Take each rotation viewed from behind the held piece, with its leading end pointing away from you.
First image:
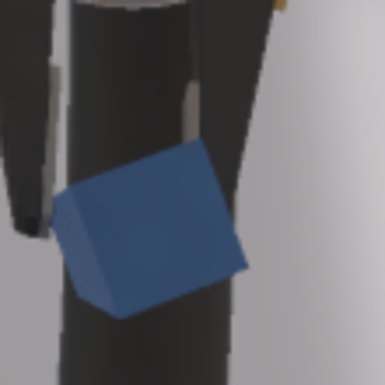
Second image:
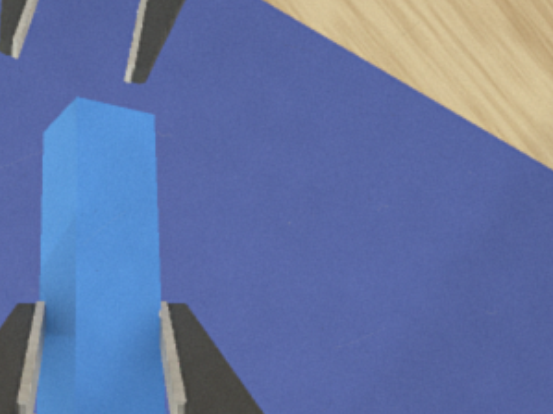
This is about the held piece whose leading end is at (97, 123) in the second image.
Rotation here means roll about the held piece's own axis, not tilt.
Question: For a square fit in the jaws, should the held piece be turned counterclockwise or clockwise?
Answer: Counterclockwise

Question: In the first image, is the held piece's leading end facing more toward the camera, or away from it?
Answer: Toward
